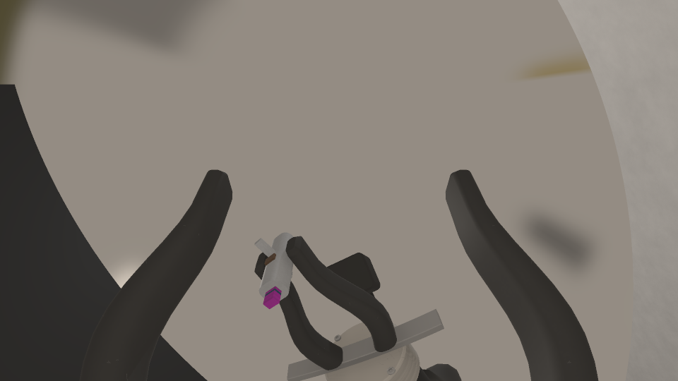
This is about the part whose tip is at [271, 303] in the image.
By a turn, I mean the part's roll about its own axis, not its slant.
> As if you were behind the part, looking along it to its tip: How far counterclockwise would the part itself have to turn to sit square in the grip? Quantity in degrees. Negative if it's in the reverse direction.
11
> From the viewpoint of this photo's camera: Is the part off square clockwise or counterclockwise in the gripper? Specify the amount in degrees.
11° counterclockwise
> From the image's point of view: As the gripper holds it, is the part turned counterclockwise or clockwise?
counterclockwise
